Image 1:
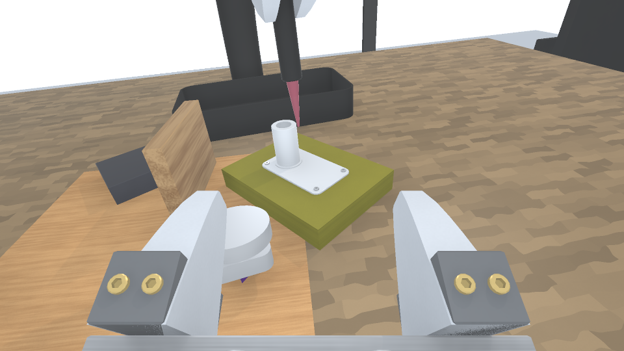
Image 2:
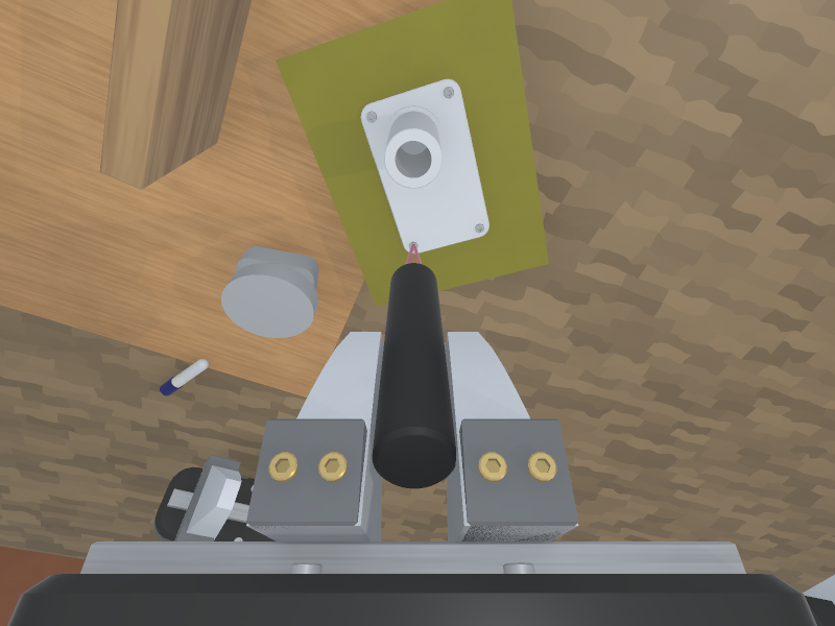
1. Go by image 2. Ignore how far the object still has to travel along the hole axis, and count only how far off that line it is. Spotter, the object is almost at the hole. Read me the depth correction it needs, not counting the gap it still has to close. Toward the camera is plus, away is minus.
+32 mm
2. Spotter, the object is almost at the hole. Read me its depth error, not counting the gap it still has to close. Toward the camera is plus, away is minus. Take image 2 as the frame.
-32 mm
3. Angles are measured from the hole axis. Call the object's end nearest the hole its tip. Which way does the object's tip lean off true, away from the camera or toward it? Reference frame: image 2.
Away
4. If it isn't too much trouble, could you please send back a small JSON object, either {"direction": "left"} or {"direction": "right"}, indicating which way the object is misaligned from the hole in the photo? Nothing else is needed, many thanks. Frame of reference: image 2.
{"direction": "right"}
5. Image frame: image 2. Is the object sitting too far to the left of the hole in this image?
No
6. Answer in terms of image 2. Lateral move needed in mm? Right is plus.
-1 mm
